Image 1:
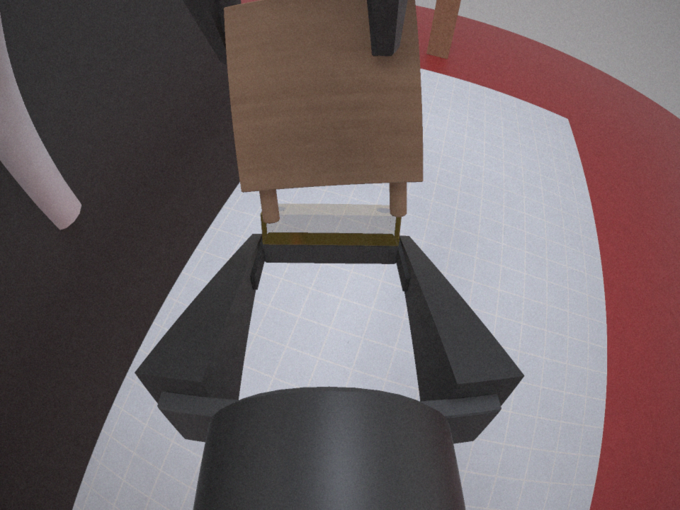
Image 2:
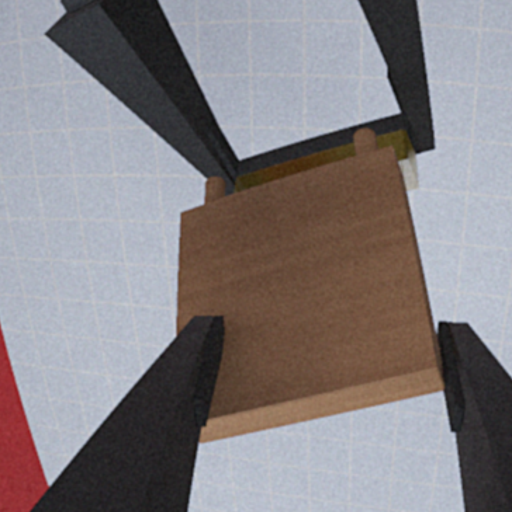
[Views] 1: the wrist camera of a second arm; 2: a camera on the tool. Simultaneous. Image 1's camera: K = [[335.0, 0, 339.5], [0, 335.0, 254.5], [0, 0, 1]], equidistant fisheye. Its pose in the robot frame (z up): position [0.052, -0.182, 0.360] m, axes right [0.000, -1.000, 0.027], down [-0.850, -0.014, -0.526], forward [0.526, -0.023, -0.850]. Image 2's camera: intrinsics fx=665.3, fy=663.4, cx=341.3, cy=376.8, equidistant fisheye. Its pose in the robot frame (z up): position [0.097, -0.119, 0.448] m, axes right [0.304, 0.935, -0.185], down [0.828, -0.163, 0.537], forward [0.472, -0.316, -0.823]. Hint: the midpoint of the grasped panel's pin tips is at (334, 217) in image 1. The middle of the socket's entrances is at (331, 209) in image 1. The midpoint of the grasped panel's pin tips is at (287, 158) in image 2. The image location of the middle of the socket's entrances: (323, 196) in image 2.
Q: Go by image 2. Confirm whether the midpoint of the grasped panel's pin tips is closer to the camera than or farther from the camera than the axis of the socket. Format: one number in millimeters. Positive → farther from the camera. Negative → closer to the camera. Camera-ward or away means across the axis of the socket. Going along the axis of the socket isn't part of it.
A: -21.3

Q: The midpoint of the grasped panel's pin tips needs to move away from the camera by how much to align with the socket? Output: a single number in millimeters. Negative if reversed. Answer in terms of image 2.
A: 21.3

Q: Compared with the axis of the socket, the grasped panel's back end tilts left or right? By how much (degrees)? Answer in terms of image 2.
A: right, 7°

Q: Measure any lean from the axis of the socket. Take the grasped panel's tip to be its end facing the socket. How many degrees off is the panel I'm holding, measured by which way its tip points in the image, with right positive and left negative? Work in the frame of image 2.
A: -7°

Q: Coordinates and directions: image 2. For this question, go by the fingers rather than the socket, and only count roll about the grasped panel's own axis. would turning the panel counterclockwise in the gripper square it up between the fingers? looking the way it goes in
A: no

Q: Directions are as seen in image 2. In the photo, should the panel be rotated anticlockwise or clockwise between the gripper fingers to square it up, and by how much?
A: It should be rotated 19° clockwise between the fingers.

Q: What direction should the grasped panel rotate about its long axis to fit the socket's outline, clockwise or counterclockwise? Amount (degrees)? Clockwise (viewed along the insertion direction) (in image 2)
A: counterclockwise, 3°

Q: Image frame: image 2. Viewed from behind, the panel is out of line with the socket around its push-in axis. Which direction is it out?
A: Clockwise

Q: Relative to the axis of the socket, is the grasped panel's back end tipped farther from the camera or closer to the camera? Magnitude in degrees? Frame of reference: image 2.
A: farther, 2°

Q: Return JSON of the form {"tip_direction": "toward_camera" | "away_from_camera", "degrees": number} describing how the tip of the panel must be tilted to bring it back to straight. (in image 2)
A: {"tip_direction": "away_from_camera", "degrees": 2}
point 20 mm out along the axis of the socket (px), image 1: (331, 164)
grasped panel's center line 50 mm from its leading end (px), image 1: (324, 78)
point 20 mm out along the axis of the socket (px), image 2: (321, 243)
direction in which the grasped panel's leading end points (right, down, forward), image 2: [-0.10, -0.89, 0.44]
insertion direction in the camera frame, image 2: [0.01, -0.88, 0.48]
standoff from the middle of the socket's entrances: 5.8 mm
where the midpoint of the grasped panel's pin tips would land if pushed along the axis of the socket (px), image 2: (288, 145)
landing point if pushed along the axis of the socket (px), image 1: (333, 232)

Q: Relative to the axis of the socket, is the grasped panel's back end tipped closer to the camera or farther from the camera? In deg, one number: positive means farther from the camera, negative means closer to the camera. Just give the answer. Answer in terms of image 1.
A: 5
